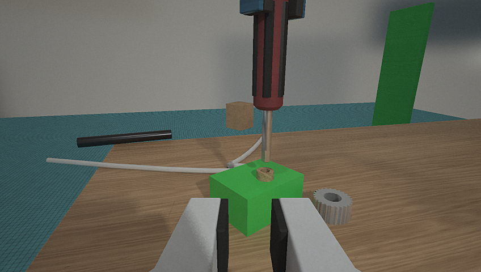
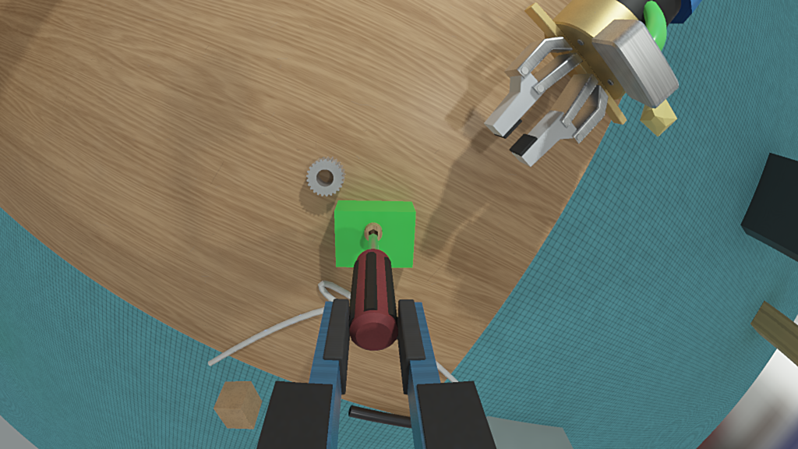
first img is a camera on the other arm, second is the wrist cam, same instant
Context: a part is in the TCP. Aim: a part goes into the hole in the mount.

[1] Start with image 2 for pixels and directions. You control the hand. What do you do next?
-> It's lined up and straight, so push it straight in.
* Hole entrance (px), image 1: (265, 170)
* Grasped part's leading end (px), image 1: (265, 160)
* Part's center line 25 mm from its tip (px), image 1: (266, 130)
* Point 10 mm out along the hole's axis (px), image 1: (265, 159)
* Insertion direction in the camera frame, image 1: [-0.01, 0.96, 0.29]
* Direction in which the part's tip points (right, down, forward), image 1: [0.00, 0.96, 0.29]
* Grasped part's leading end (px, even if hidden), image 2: (373, 237)
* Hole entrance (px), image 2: (373, 233)
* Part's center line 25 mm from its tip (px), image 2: (373, 251)
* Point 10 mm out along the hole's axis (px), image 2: (373, 238)
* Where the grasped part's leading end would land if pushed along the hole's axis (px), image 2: (373, 233)
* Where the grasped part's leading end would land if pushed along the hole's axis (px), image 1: (265, 170)
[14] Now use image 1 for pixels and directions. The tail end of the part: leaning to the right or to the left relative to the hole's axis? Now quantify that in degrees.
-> 0°
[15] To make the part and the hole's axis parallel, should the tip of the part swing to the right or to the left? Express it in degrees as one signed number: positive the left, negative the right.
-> 0
